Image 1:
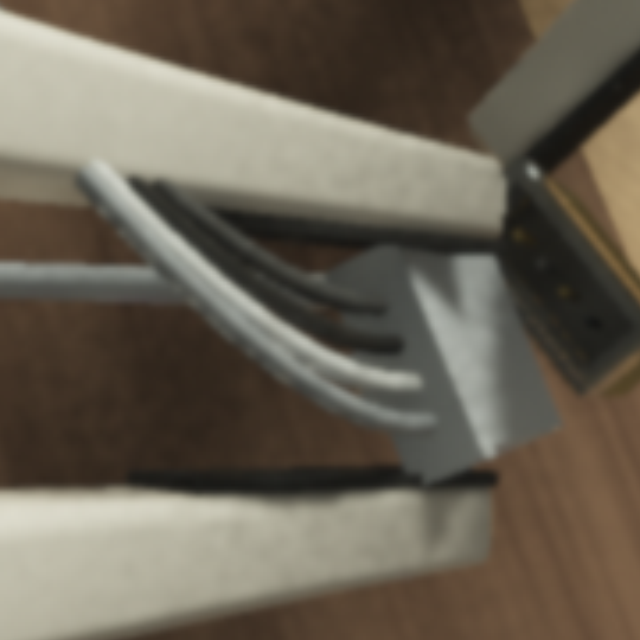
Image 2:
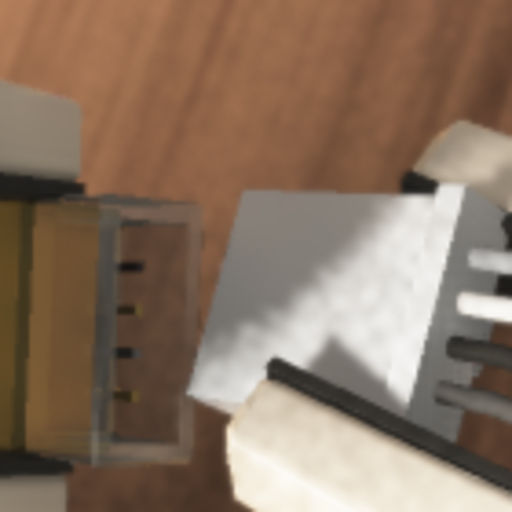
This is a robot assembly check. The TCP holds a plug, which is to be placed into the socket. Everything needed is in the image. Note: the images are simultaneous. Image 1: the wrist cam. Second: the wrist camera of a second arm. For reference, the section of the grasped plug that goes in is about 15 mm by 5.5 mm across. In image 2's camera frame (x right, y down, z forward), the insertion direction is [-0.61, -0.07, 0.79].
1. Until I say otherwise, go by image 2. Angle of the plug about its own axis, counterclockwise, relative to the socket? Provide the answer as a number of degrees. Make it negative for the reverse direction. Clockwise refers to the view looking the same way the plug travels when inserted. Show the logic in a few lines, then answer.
Across its leading end, its midline runs from (208, 405) to (263, 203)
Matched to the socket, that would run from (227, 409) to (244, 197)
So it's rolled about 16° clockwise
Answer: -16
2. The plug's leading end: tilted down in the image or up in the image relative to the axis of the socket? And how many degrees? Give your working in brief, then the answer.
Leading end at (236, 303)
10 mm back along its center line: (348, 314)
If it were straight, that would be at (332, 306)
The difference has a component of 7.6 px down in the image
At about 15.1 px/mm, that's 7.6 / 15.1 = 0.5 mm
Its rear end leans asin(0.5 / 10) = 3° that way, so its leading end points up in the image
Answer: 3 degrees up
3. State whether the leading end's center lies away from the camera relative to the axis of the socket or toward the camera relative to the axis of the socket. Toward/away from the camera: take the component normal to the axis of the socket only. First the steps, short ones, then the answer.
Leading end at (236, 303), socket at (151, 332)
Gap along the axis ≈ 0.6 mm
Pushed straight in, it lands at (231, 303)
Its miss has a component of 79.0 px away from the camera
Scale that way ≈ 11.33 px/mm
Offset = 79.0 / 11.33 = 7.0 mm
Answer: away
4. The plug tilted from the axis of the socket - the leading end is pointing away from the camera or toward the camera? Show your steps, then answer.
Leading end at (236, 303)
10 mm back along its center line: (348, 314)
If it were straight, that would be at (332, 306)
The difference has a component of 18.1 px away from the camera
At about 11.11 px/mm, that's 18.1 / 11.11 = 1.6 mm
Its rear end leans asin(1.6 / 10) = 9° that way, so its leading end points toward the camera
Answer: toward
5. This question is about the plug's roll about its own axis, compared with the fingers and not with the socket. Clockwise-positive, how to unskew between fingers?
+25°
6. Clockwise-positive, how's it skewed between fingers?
-25°
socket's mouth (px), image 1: (549, 276)
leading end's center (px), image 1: (499, 353)
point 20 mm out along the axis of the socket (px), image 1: (497, 256)
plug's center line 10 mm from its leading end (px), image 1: (452, 359)
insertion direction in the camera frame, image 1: [0.14, -0.04, 0.99]
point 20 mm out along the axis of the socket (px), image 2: (351, 341)
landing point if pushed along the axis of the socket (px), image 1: (501, 353)
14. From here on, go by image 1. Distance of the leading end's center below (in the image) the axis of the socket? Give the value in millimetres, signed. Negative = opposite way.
+6.2
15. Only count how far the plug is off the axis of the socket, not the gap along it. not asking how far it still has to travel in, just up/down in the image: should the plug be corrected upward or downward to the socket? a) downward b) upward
b
